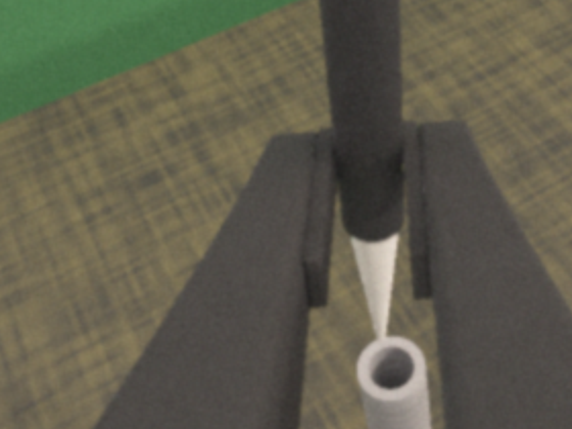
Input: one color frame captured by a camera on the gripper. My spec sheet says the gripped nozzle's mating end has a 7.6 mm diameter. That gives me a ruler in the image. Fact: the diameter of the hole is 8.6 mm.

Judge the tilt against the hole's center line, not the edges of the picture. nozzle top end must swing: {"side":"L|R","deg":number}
{"side":"L","deg":2}

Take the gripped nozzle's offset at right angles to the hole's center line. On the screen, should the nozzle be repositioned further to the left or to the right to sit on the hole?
It should be repositioned further to the right.

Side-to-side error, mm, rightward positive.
-1.0 mm
